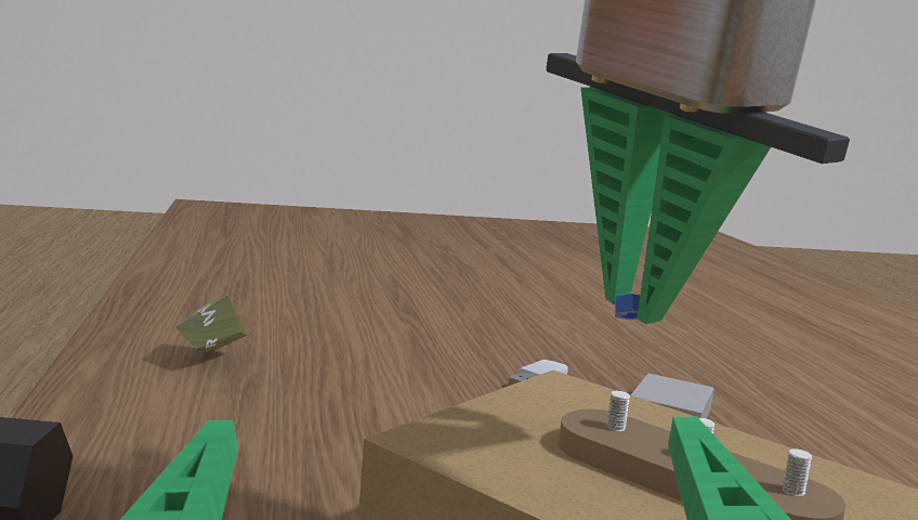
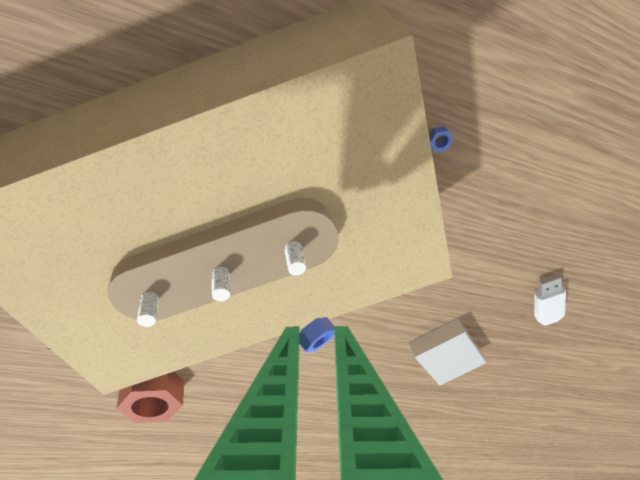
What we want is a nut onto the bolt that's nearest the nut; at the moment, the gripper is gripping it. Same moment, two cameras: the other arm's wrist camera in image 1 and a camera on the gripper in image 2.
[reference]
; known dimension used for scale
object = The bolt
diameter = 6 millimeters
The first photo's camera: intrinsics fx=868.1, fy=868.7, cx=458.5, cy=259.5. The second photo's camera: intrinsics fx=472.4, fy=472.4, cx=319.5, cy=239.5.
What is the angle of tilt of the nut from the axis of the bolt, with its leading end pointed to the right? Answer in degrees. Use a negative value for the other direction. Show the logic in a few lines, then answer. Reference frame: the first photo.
Leading end at (631, 315)
10 mm back along its center line: (631, 283)
If it were straight, that would be at (636, 283)
The difference has a component of 4.8 px to the left
At about 3.4 px/mm, that's 4.8 / 3.4 = 1.4 mm
Its tail end leans asin(1.4 / 10) = 8° that way, so its leading end points to the right
Answer: 8
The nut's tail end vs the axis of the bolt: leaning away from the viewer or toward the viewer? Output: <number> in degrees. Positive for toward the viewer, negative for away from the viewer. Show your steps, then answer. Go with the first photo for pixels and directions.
If it were straight, the nut would be seen about 76° from end-on
It's seen about 106° from end-on
Its tail end leans 106 - 76 = 30° away from the viewer, so its leading end points toward the viewer
Answer: -30
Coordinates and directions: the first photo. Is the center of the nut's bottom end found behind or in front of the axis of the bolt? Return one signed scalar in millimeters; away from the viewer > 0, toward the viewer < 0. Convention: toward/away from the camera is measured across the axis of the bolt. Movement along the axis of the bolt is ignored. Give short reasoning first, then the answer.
The first photo: leading end at (631, 315), bolt at (620, 394)
The second photo: leading end at (311, 327), bolt at (297, 268)
Let g be the gap along the axis, d the offset away from the first photo's camera, and s the offset to the right in the first photo
s ≈ 0.2 mm
In the first photo it looks 23.6 mm out along the axis: 0.94 g + 0.33 d = 23.6
In the second photo it looks 0.8 mm across the axis (right is positive): 0.6 d - 0.8 s = 0.8
Solving: g = 24.5 mm, d = 1.6 mm
Answer: 1.6
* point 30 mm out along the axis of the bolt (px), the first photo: (633, 298)
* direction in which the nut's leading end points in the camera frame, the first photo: [-0.05, 0.94, -0.33]
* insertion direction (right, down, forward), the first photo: [-0.09, 0.97, 0.20]
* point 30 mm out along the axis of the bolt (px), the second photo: (311, 340)
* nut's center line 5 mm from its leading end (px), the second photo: (321, 341)
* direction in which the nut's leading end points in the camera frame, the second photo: [-0.58, -0.69, 0.43]
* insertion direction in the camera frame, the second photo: [-0.17, -0.62, 0.76]
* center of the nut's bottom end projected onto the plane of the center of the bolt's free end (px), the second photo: (300, 271)
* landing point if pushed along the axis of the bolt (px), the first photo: (621, 392)
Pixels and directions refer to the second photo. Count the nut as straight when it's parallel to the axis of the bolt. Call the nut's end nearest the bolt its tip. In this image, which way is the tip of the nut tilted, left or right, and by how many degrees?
Left, 24 degrees
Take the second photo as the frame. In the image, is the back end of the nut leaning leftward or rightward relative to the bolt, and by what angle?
Rightward, 24°
